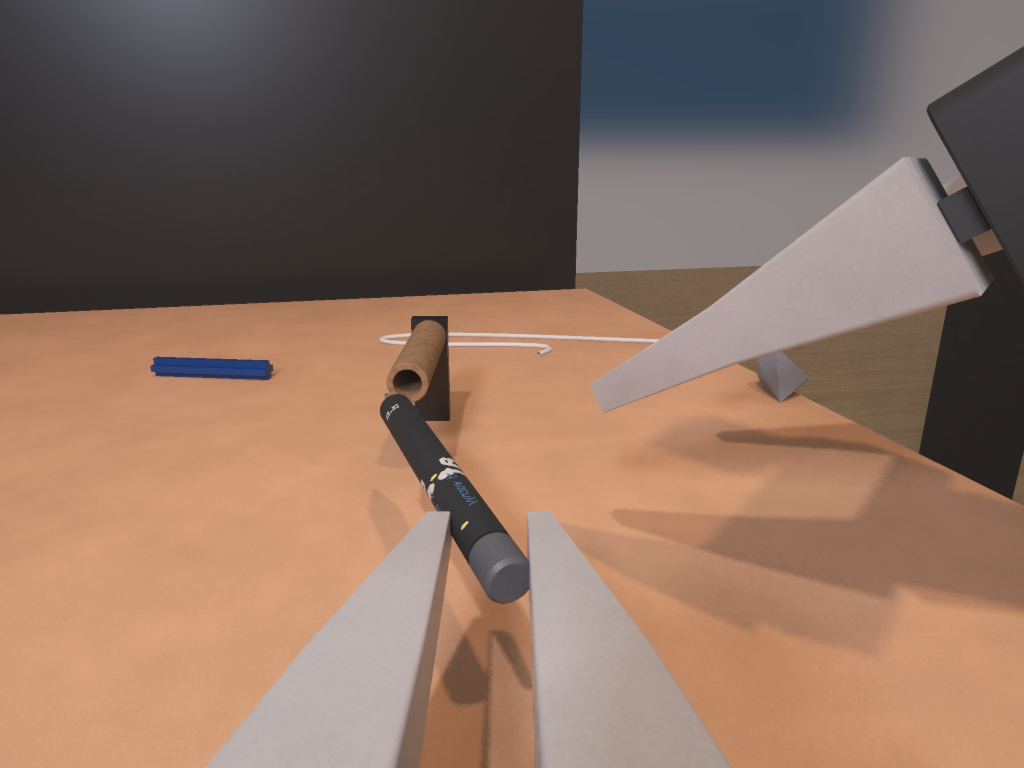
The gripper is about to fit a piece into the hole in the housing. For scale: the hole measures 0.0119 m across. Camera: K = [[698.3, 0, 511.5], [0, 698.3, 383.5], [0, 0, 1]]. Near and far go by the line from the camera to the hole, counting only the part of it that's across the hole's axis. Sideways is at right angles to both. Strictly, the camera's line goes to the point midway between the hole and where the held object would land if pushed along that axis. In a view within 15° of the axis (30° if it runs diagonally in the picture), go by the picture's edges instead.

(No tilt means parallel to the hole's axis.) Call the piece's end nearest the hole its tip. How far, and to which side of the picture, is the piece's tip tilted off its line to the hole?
20.1° to the left
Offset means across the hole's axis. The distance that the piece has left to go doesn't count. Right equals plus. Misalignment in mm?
-5.2 mm
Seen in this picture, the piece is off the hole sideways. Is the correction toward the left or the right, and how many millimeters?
Toward the right, 5.2 mm
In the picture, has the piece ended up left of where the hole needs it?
Yes
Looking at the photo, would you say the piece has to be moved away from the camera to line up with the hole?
Yes
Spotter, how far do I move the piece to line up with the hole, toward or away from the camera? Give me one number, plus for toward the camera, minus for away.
-1.9 mm
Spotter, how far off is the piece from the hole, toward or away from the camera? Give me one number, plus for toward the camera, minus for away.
+1.9 mm
